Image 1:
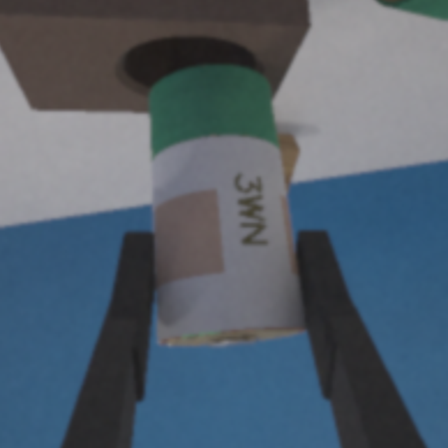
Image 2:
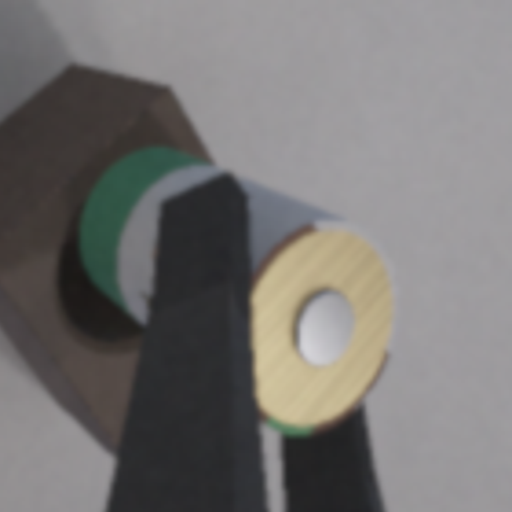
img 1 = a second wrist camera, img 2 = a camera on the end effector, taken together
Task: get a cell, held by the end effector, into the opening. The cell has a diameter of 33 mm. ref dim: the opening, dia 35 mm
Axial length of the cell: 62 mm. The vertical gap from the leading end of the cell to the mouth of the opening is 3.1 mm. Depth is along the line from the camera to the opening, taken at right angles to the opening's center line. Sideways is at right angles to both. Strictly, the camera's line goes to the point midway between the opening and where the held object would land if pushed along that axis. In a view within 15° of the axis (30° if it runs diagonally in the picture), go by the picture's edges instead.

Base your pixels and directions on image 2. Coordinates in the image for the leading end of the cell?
x=150, y=223

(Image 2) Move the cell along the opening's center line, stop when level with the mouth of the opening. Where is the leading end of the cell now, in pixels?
x=143, y=220

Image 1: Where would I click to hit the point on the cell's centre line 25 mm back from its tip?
x=217, y=183

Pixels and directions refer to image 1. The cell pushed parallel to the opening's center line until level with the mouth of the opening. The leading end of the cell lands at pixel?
x=209, y=85

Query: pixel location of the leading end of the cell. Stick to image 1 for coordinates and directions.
x=209, y=95

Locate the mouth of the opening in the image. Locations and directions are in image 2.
x=133, y=262

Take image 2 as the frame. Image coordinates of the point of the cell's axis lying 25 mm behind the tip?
x=208, y=258

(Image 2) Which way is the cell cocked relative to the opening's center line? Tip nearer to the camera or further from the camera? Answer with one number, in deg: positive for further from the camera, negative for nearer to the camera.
5

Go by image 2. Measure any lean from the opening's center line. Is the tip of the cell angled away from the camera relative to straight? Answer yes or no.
yes

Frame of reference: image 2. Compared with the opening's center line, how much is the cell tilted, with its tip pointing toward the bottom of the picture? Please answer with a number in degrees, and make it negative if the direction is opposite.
-2

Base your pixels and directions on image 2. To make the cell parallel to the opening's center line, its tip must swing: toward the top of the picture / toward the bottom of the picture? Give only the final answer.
Down

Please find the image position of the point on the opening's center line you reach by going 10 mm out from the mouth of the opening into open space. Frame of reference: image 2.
x=158, y=276

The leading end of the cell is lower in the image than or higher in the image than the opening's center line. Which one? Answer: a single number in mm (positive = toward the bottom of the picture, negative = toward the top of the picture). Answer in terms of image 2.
-8.5

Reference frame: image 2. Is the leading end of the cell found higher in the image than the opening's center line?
Yes

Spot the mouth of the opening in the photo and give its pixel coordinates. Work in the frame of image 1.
x=189, y=73

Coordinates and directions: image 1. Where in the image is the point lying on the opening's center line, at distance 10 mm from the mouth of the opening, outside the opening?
x=189, y=108

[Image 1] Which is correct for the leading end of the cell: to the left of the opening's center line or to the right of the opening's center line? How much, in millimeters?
5.3 mm right

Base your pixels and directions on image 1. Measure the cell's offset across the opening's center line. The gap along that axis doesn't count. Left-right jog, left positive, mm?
5.3 mm
